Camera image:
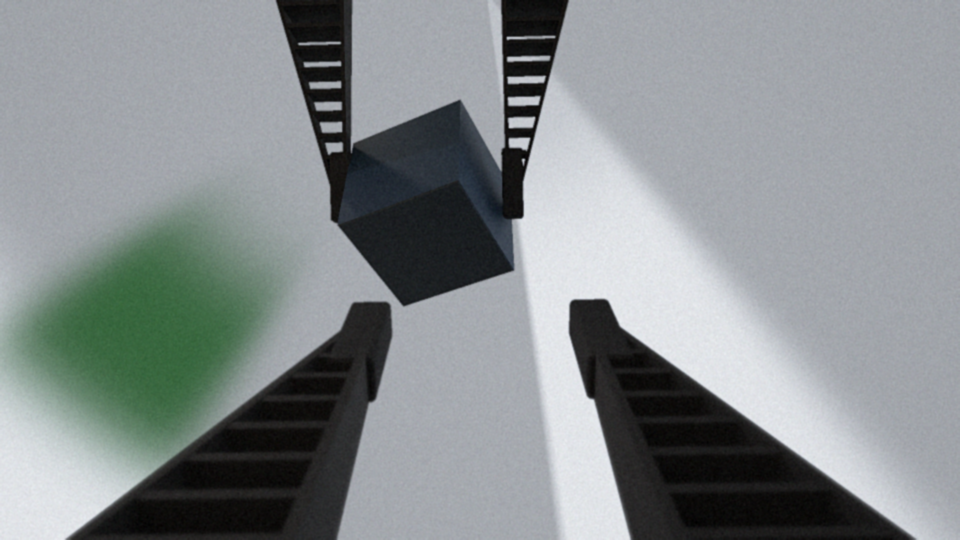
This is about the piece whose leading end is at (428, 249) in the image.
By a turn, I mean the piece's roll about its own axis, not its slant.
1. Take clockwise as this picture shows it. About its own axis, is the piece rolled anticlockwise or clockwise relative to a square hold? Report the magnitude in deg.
anticlockwise, 23°
